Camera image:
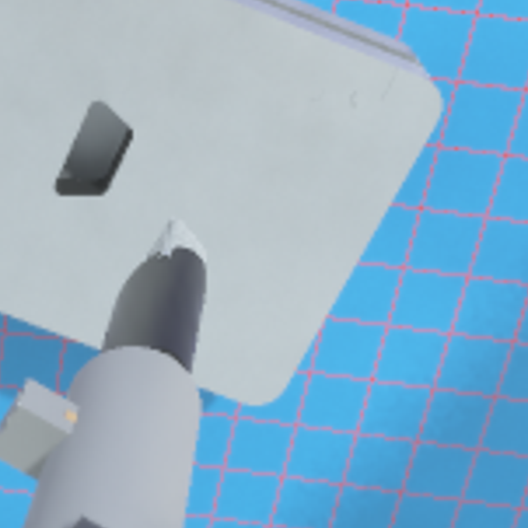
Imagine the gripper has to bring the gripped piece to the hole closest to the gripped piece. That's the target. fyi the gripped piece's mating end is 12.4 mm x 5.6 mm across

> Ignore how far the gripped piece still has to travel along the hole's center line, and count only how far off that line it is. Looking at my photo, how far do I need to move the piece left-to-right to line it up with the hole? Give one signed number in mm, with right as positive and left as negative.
-7.0 mm
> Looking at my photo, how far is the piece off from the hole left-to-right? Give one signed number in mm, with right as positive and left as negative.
+7.0 mm
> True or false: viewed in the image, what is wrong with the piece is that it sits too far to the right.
True
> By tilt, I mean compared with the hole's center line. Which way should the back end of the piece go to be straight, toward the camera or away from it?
Away from the camera, by 4°.
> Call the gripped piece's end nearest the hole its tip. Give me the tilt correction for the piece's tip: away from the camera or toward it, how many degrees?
Toward the camera, 4°
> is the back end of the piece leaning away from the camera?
no
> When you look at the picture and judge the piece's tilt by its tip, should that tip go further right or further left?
The tip should go further left.
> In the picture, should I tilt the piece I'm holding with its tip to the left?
Yes
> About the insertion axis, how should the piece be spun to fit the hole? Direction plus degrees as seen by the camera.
CCW 6°
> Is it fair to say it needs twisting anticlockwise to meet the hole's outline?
Yes
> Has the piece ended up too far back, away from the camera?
Yes
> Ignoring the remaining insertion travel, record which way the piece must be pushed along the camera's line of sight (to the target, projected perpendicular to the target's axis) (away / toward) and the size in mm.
Toward, 3.4 mm
